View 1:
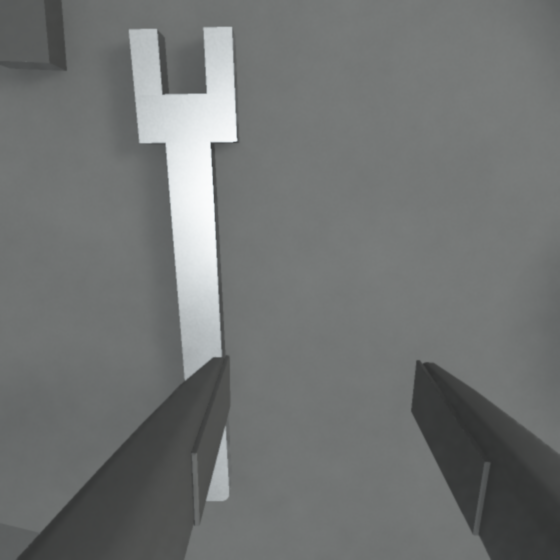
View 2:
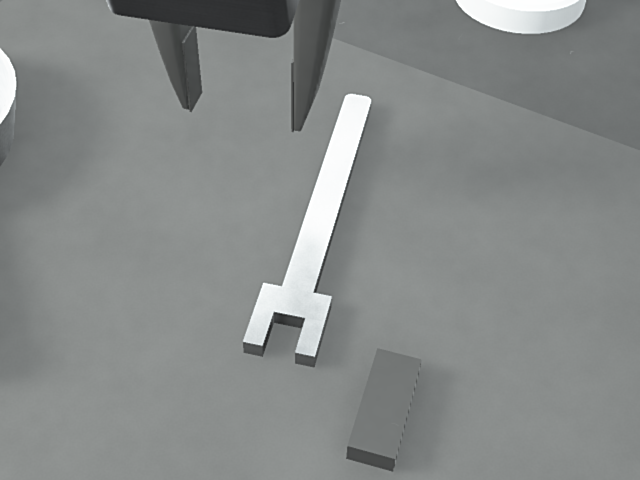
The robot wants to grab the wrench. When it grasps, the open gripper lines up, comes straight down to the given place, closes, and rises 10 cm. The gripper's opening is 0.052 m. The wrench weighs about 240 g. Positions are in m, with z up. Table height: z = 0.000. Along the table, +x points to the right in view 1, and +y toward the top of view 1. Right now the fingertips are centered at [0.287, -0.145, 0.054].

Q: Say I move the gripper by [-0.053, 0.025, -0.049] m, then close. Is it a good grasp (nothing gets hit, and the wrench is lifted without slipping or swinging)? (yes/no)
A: yes
